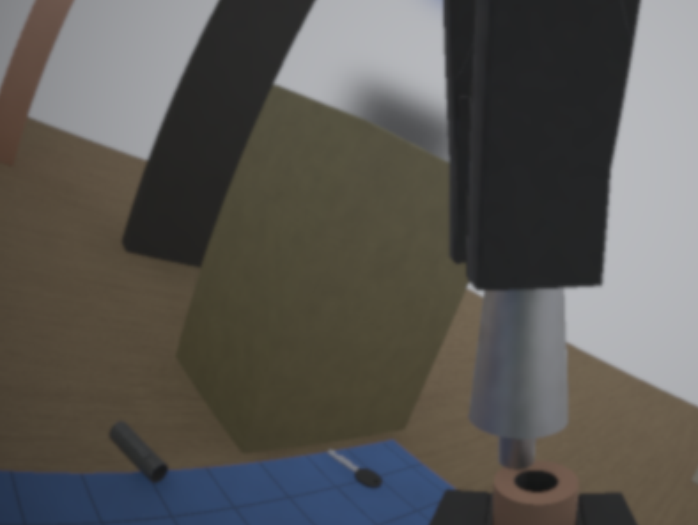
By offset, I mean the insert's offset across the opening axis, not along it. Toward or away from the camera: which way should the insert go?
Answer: Toward the camera
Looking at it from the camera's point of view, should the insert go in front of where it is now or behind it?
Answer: front
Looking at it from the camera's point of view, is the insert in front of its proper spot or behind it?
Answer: behind
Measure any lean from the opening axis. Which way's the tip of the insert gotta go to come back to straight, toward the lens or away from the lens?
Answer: Away
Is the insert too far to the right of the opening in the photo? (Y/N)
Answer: N
